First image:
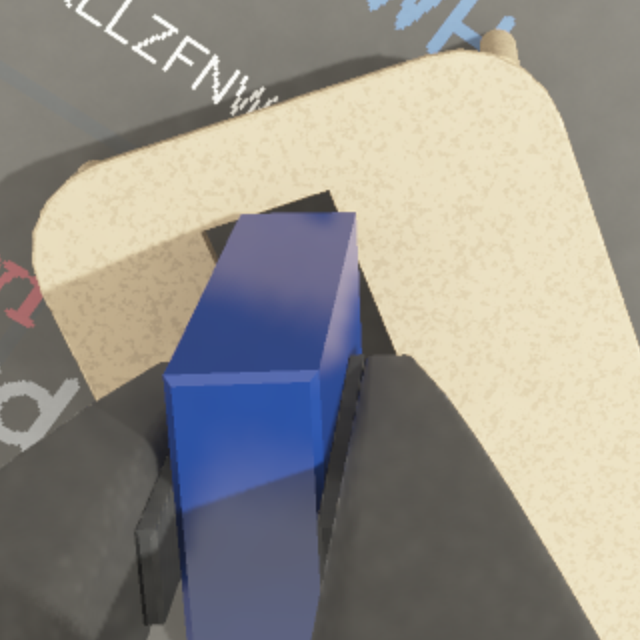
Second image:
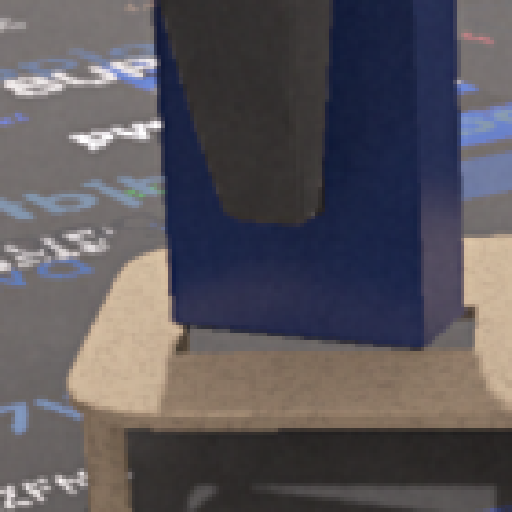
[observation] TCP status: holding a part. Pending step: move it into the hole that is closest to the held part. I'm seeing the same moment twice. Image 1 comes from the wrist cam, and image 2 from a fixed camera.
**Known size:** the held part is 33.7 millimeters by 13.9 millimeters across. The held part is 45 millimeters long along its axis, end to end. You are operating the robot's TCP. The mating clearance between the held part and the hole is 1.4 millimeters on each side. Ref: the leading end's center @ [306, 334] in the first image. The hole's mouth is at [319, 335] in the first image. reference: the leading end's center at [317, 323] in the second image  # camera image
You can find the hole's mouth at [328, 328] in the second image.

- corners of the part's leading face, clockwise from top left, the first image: [248, 217], [350, 216], [359, 443], [263, 447]
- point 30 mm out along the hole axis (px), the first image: [289, 454]
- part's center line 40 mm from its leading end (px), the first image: [259, 506]
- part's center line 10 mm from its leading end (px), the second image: [314, 246]
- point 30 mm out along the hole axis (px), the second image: [318, 95]
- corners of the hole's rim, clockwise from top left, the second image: [190, 309], [478, 305], [474, 349], [174, 352]
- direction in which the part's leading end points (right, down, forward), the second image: [0.07, 0.96, 0.28]
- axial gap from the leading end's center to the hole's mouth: 1.1 mm
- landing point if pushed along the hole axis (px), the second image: [317, 331]
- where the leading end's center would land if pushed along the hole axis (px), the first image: [307, 330]

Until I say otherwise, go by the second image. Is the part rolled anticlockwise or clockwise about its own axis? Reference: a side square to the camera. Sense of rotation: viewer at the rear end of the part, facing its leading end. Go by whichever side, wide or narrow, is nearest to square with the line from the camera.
clockwise

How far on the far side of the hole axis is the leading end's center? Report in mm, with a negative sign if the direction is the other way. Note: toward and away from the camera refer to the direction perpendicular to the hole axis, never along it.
-1.0

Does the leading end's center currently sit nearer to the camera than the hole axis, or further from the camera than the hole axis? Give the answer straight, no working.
nearer

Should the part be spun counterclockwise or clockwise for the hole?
Counterclockwise

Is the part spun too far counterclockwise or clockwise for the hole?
Clockwise

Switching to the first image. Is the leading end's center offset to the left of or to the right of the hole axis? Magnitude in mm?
left, 1.6 mm

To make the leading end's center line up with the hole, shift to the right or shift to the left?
right
